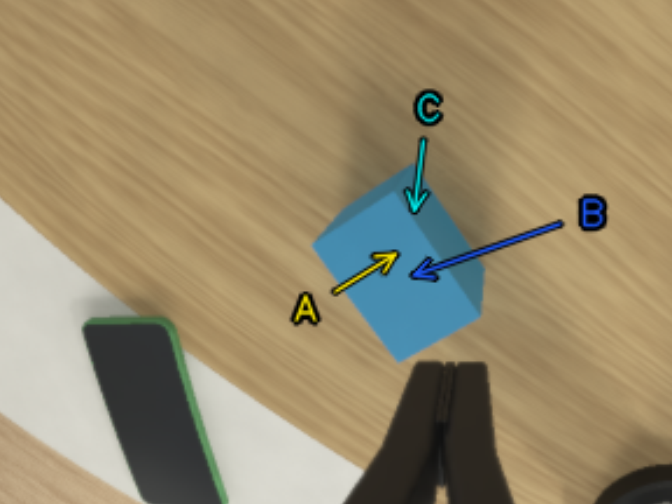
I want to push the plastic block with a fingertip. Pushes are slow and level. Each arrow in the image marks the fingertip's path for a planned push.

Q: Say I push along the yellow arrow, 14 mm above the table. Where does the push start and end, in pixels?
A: From (335, 291) to (395, 254)

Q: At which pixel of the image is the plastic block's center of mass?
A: (405, 258)

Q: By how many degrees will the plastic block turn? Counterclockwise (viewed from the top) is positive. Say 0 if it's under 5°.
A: 0
